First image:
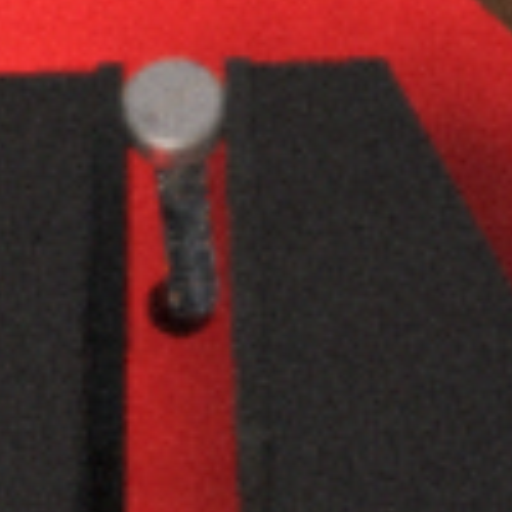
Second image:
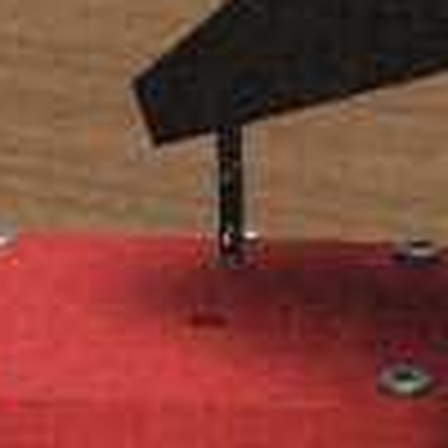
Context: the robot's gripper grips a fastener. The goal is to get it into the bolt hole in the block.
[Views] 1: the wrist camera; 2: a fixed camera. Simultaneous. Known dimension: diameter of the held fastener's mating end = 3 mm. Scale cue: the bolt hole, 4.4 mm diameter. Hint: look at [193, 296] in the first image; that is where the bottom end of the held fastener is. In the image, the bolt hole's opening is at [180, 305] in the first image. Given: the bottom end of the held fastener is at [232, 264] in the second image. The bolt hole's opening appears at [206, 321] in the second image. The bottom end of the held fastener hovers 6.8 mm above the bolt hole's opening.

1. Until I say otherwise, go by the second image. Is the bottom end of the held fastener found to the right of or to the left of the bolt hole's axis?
right

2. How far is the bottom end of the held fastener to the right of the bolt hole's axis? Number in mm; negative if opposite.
3

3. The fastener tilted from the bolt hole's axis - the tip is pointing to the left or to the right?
right

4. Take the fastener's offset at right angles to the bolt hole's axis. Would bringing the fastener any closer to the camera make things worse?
Yes

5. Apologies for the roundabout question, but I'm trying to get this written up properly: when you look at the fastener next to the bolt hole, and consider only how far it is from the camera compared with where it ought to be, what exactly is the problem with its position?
It's too close to the camera

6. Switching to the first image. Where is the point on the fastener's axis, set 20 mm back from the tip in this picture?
[175, 123]

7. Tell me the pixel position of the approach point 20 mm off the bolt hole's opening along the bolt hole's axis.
[169, 151]

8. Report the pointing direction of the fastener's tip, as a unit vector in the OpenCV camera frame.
[0.04, 0.55, 0.83]

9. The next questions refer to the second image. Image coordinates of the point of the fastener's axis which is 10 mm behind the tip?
[230, 173]

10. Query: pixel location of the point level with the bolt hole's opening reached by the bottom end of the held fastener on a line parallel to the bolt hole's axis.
[231, 325]

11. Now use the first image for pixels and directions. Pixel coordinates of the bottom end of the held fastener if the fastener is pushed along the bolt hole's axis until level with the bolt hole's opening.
[196, 344]

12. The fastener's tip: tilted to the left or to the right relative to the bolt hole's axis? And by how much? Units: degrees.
right, 1°
